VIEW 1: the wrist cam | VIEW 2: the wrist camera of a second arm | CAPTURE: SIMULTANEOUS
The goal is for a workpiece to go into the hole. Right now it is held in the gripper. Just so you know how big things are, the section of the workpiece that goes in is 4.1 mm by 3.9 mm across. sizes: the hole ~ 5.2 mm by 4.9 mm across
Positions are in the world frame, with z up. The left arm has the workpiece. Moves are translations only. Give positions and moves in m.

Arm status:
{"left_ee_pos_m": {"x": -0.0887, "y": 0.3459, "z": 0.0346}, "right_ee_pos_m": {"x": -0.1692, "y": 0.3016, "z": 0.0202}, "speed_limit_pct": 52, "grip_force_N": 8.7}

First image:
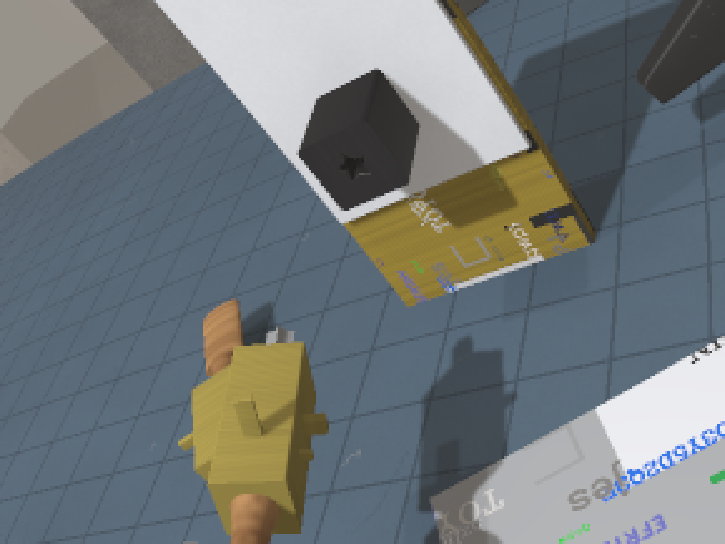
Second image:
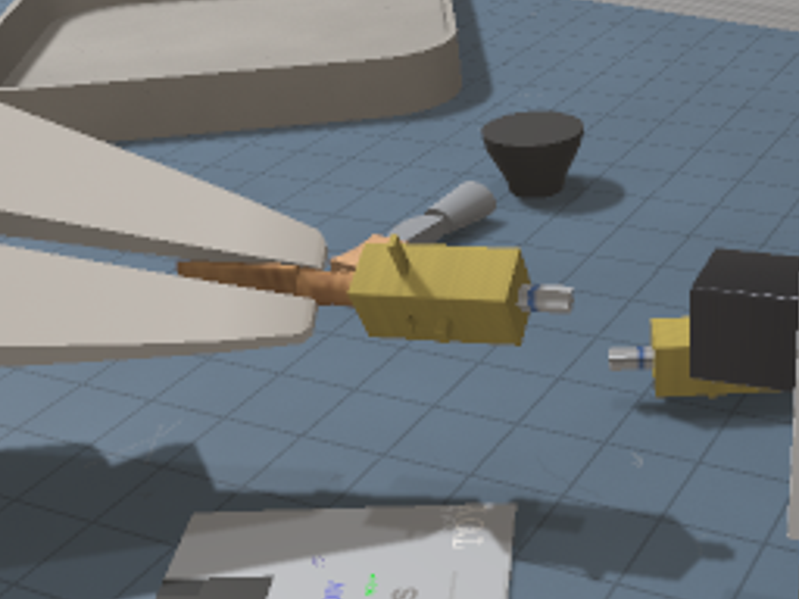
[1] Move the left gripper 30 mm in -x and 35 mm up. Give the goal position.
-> {"x": -0.1187, "y": 0.3459, "z": 0.0696}
